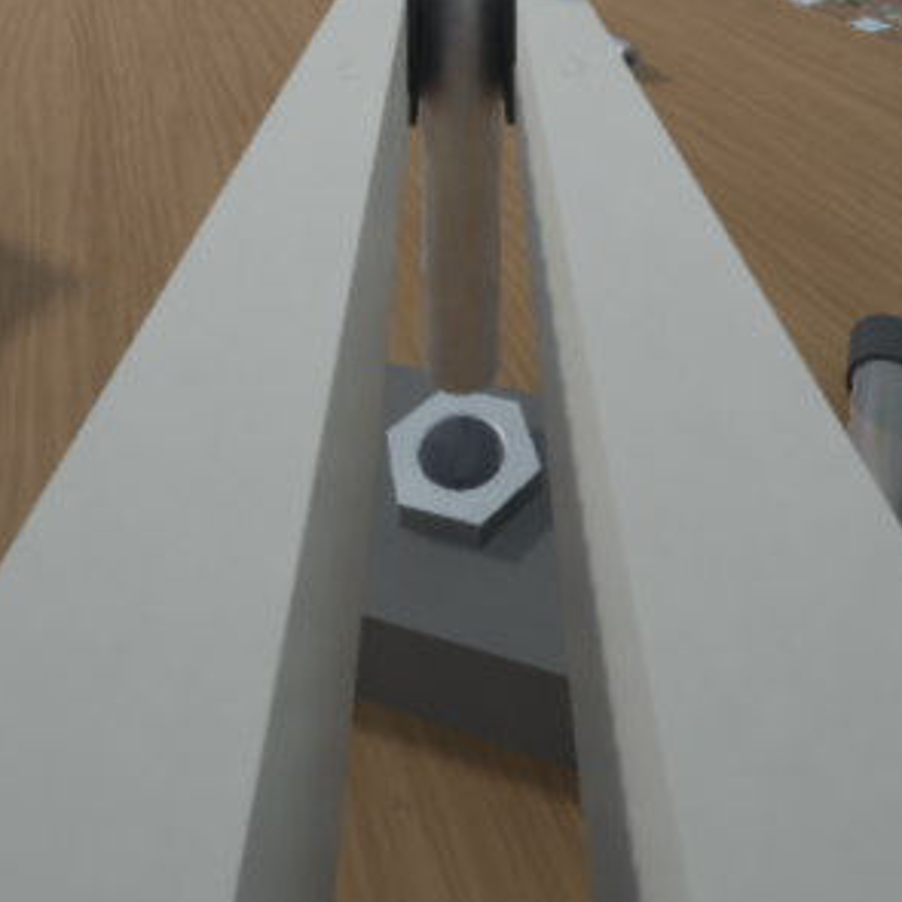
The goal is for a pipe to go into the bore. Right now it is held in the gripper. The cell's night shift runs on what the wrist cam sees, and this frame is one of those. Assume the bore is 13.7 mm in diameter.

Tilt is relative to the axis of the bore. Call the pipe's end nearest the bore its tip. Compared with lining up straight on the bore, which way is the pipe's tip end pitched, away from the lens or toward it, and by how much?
Away from the lens, 3°

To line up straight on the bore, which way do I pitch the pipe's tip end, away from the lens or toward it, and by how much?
Toward the lens, 3°

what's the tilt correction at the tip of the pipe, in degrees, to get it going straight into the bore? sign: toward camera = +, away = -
+3°

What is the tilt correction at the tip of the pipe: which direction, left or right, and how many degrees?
Right, 2°

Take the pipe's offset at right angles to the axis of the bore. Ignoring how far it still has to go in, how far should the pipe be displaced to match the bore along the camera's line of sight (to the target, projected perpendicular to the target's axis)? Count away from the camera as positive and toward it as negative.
+9.3 mm

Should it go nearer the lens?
No
